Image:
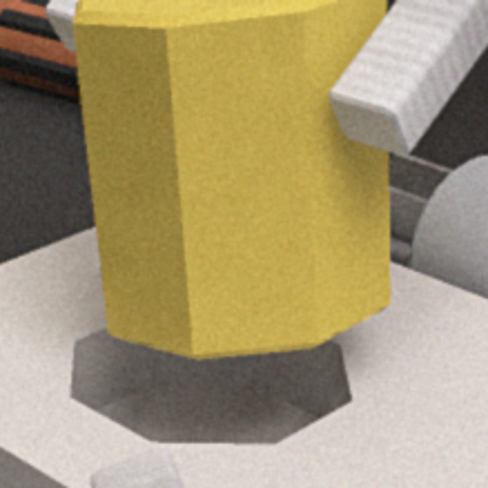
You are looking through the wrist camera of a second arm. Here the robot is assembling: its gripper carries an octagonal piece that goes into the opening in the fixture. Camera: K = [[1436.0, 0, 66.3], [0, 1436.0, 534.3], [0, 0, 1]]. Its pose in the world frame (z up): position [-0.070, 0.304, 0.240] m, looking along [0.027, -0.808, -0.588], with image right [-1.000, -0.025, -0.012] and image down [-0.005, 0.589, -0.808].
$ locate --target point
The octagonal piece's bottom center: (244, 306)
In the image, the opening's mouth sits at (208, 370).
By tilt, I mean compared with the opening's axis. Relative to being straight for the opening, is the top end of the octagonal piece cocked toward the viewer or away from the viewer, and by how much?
Away from the viewer, 7°

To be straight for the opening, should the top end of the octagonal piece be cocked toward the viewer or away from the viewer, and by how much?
Toward the viewer, 7°

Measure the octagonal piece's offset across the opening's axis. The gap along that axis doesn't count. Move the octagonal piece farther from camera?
No

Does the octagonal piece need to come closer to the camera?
Yes.

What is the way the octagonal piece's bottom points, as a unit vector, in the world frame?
[-0.11, 0.13, -0.99]

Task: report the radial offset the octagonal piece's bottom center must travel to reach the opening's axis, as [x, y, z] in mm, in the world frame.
[4.7, 3.9, 0.0]

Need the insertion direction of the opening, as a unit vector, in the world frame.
[0.00, 0.00, -1.00]

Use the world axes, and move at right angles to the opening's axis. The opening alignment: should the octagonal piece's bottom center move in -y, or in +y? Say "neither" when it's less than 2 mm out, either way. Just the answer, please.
+y

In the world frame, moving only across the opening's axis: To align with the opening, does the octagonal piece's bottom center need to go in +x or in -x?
+x

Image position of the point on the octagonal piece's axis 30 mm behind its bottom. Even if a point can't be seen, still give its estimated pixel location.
(229, 79)

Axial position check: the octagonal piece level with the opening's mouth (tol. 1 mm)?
No

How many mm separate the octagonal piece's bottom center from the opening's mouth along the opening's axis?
7.6 mm

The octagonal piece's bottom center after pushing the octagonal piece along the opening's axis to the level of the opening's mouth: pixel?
(240, 356)

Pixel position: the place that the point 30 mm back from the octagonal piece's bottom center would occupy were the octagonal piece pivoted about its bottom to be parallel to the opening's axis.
(259, 85)
